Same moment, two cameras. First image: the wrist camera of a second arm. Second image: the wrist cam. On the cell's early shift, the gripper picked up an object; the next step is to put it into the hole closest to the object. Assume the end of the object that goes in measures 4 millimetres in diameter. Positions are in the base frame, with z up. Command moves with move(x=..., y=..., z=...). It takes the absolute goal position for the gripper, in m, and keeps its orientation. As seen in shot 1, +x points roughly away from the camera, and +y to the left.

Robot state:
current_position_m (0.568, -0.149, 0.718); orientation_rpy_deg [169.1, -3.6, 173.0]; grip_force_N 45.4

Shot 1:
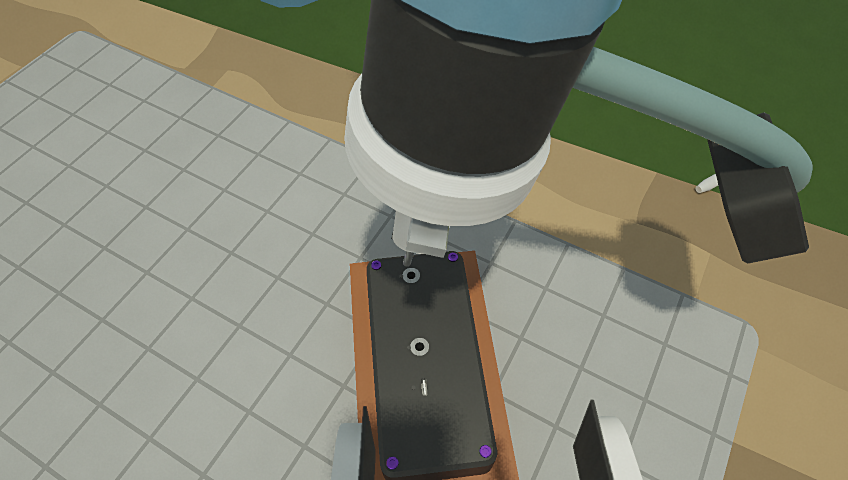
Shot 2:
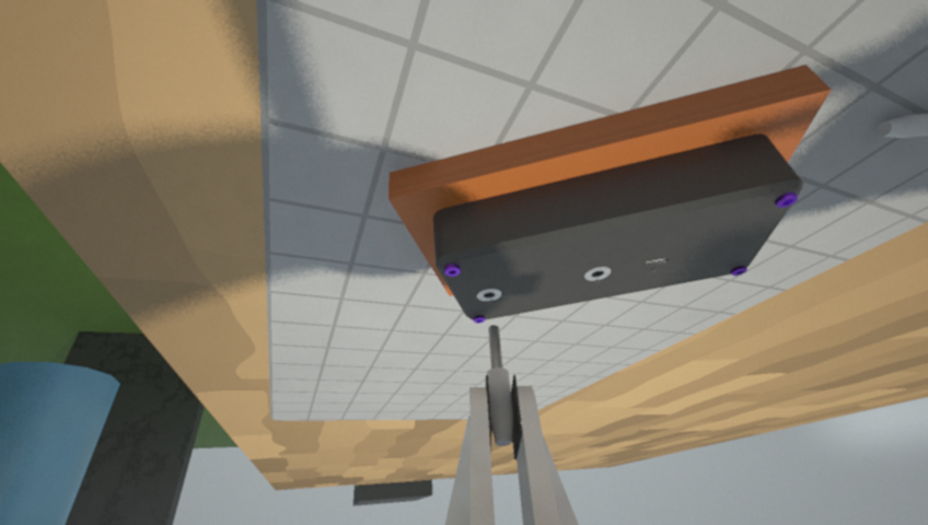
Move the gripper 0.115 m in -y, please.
move(x=0.568, y=-0.264, z=0.718)
